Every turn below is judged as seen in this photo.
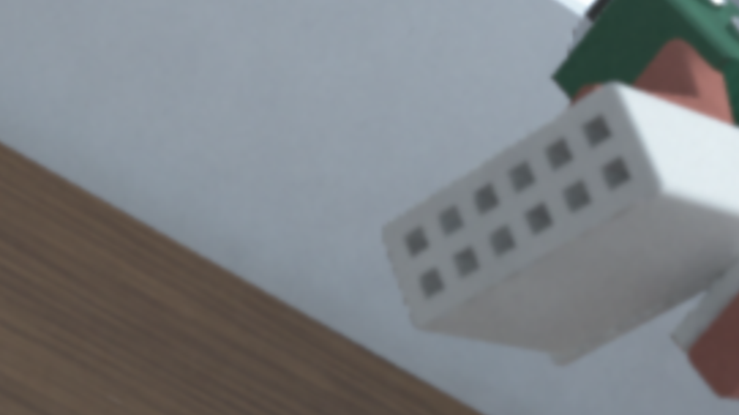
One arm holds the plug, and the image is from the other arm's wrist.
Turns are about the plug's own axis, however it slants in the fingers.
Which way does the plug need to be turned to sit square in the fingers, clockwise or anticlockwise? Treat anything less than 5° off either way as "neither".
Anticlockwise
